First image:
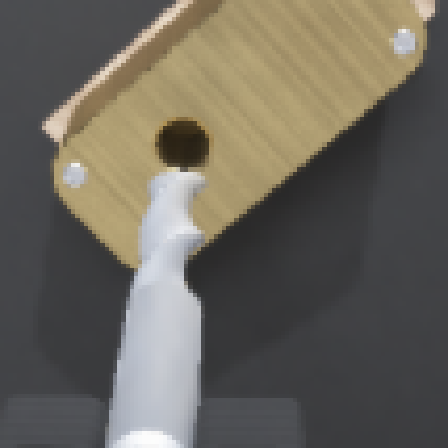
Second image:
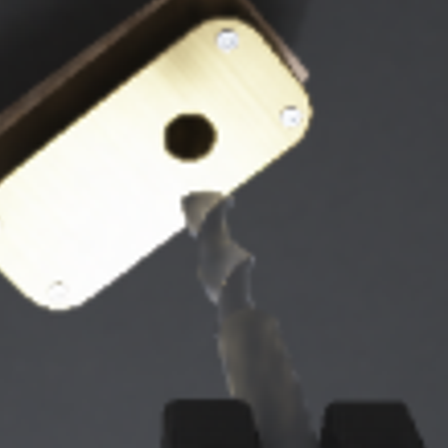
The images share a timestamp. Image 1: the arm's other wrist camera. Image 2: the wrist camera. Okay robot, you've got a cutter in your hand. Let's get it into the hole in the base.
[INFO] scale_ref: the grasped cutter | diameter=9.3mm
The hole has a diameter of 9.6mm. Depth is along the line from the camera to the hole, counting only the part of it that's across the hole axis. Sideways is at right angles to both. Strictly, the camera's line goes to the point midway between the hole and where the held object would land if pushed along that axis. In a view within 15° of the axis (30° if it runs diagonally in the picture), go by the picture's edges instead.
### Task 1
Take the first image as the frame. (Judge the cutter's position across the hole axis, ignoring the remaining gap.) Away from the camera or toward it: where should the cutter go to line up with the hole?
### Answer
Away from it
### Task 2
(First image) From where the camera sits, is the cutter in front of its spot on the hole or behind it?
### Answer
in front
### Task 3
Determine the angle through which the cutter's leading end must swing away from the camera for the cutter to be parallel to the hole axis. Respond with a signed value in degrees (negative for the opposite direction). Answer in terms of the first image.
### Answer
0.0
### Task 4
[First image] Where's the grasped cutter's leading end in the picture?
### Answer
[178, 184]
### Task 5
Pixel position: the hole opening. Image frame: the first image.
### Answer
[182, 146]
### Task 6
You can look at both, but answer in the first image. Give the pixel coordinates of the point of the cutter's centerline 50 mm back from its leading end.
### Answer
[163, 320]
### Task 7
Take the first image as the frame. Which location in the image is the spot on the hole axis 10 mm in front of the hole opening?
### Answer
[181, 164]
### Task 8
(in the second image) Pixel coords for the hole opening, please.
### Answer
[189, 137]
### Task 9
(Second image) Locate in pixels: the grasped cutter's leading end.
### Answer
[205, 200]
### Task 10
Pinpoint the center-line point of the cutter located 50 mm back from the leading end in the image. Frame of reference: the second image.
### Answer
[250, 341]
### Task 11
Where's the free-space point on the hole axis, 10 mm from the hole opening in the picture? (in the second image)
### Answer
[196, 157]
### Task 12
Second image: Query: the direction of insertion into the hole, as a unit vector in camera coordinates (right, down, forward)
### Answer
[0.00, -0.57, 0.82]
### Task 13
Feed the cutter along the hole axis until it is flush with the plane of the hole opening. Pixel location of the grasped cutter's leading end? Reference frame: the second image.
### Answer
[188, 147]
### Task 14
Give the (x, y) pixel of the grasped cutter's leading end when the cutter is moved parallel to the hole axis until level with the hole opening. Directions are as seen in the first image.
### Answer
[183, 135]
